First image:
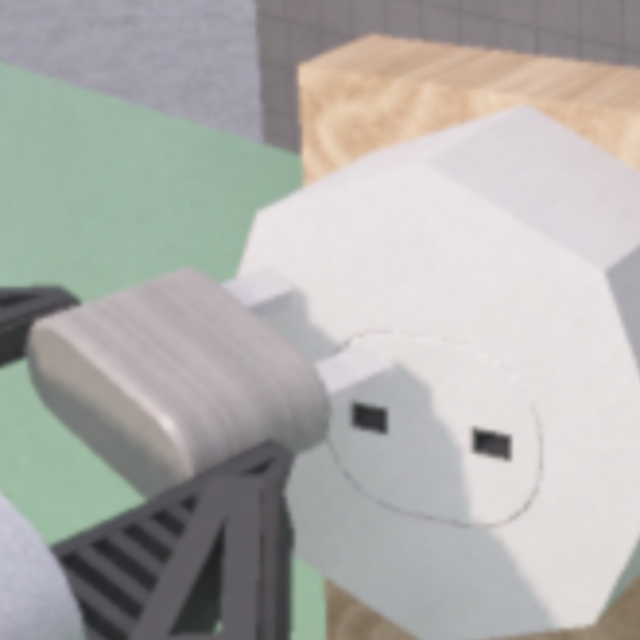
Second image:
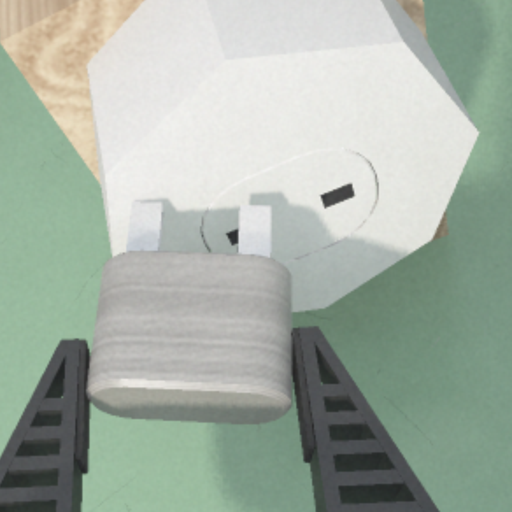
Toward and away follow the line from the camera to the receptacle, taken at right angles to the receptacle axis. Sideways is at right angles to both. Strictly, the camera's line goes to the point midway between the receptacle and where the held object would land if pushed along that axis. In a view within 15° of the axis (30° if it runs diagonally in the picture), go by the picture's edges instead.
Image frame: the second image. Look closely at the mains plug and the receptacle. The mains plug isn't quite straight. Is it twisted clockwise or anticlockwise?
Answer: clockwise
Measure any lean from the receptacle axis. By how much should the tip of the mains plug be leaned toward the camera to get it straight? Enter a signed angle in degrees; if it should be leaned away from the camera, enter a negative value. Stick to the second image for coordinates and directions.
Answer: -2.6°
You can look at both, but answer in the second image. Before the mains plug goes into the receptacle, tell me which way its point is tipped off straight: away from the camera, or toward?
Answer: Toward
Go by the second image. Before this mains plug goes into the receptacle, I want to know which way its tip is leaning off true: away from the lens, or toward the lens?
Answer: Toward the lens
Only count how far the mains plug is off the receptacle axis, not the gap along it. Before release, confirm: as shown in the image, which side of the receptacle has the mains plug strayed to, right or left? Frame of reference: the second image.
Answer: Left
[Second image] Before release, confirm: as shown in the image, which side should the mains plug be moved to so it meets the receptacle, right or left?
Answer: Right
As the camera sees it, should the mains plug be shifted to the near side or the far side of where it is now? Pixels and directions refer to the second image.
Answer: the far side
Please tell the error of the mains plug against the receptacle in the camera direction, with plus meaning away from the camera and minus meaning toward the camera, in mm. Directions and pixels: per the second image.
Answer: -14.7 mm
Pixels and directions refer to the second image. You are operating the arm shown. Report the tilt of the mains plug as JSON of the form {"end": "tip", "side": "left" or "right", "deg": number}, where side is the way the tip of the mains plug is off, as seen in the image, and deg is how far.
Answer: {"end": "tip", "side": "right", "deg": 14.9}
